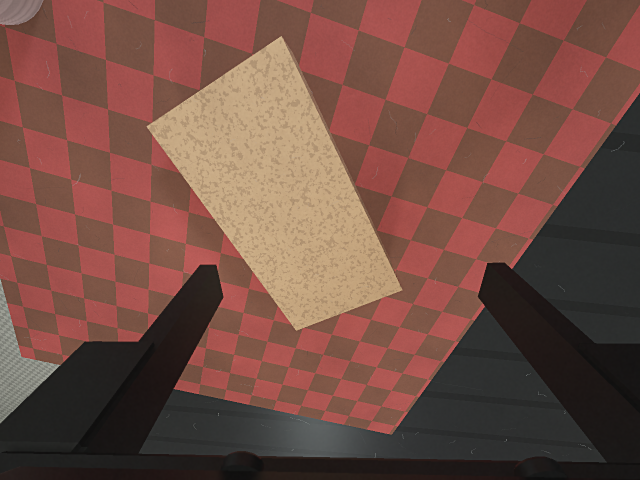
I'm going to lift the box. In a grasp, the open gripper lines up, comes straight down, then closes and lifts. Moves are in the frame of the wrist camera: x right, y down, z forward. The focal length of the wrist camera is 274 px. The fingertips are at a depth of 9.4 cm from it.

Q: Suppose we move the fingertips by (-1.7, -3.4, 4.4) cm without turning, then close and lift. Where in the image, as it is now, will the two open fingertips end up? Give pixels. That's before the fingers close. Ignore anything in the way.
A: (218, 199) and (394, 197)

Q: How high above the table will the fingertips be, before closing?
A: 0.6 cm

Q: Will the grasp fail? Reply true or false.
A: false

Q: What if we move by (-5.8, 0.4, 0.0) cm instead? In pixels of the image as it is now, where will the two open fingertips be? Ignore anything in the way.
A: (54, 291) and (308, 290)

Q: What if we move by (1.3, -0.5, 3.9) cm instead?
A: (275, 257) and (460, 255)
